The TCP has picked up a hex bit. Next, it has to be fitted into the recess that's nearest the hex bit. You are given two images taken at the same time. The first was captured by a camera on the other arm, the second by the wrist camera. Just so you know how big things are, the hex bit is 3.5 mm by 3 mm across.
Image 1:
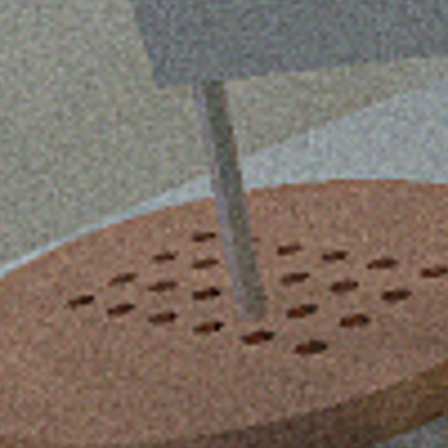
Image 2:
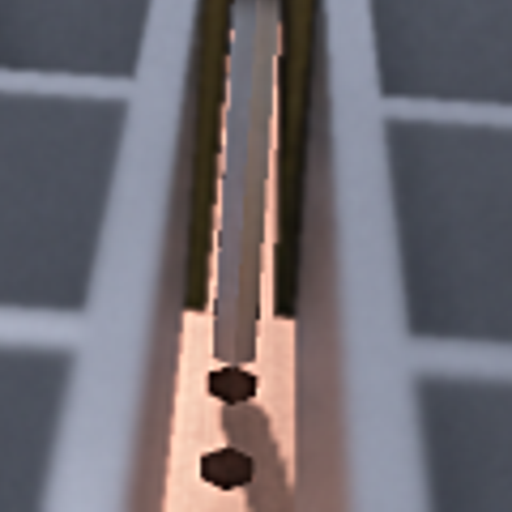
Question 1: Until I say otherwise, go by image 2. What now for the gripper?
It's lined up and straight, so guide it straight in.
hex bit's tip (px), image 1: (253, 315)
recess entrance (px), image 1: (258, 337)
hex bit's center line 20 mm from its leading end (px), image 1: (218, 141)
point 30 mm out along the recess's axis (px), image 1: (206, 73)
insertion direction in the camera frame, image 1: [0.12, 0.86, 0.50]
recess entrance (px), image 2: (232, 384)
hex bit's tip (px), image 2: (234, 353)
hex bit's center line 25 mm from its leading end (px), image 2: (254, 38)
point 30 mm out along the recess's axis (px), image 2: (256, 6)
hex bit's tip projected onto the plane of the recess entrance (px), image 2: (232, 384)
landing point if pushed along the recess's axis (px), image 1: (257, 337)
